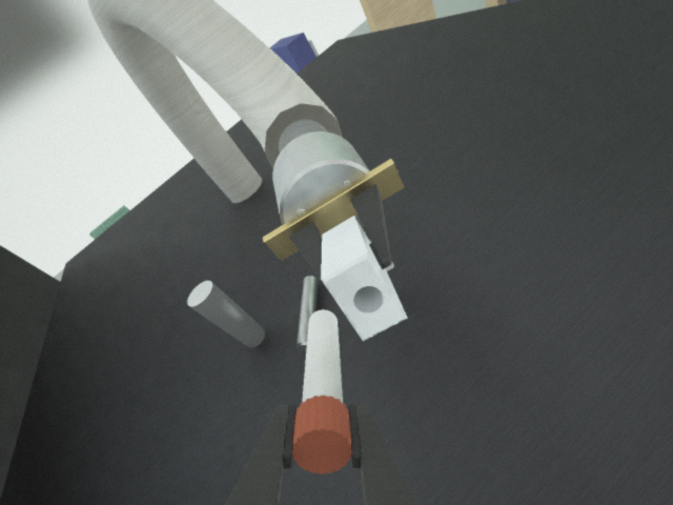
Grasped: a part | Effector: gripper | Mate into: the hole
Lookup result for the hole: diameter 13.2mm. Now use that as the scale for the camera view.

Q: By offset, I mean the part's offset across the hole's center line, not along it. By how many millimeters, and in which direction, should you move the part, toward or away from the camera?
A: 8.1 mm toward the camera

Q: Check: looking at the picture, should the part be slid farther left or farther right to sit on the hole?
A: Farther right

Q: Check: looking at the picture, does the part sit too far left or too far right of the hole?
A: Too far left
